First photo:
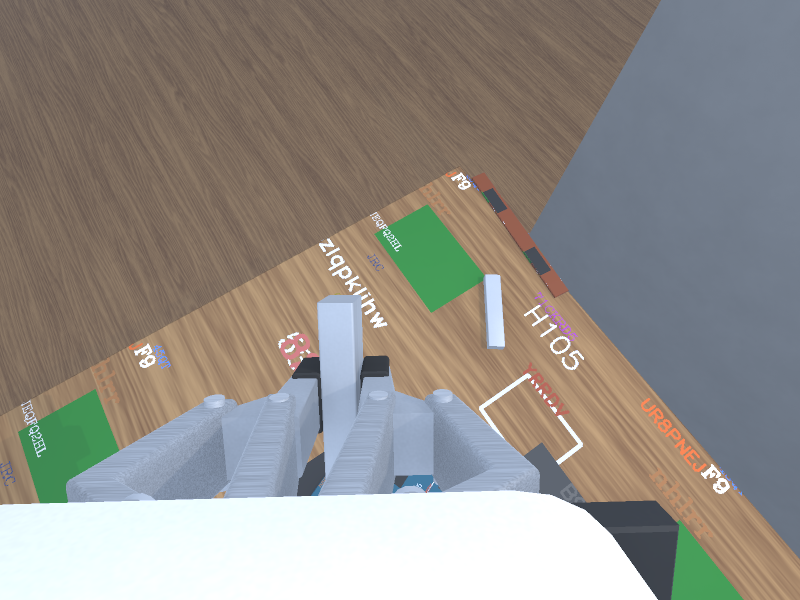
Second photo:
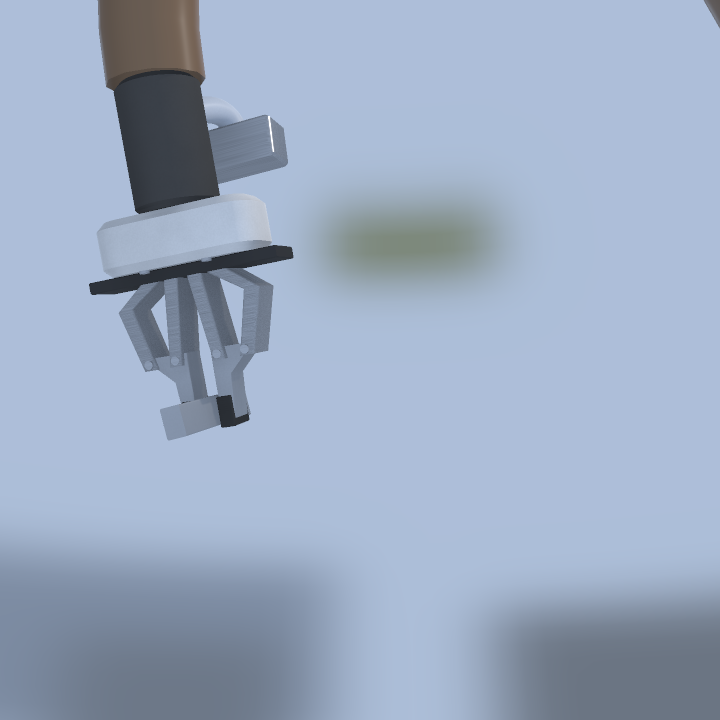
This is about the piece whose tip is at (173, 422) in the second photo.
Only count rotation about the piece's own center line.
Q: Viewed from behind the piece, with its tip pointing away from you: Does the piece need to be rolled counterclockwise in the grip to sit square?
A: Yes
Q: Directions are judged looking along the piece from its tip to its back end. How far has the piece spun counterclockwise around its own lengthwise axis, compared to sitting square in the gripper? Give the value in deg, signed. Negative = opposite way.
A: 5
